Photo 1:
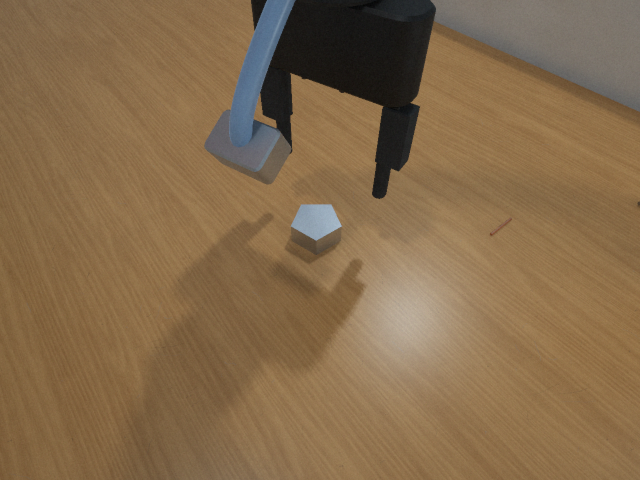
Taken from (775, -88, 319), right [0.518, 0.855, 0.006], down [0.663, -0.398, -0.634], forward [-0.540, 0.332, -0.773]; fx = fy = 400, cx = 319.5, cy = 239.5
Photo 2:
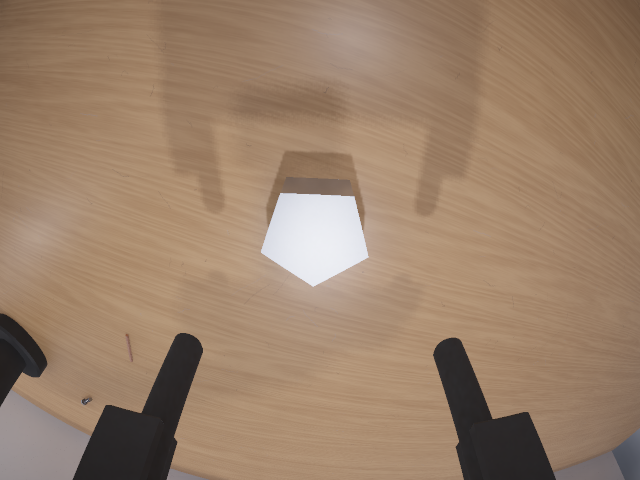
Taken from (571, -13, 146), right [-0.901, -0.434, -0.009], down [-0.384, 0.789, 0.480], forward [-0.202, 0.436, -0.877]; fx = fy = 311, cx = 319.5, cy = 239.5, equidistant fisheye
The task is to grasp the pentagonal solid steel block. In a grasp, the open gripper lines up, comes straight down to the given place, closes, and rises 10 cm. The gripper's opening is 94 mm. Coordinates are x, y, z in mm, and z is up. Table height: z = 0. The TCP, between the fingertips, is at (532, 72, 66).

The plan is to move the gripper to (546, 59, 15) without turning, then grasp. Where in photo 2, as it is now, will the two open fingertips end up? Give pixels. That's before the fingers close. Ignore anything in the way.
(212, 244) and (400, 248)

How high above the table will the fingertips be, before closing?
15 mm

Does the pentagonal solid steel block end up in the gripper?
Yes.
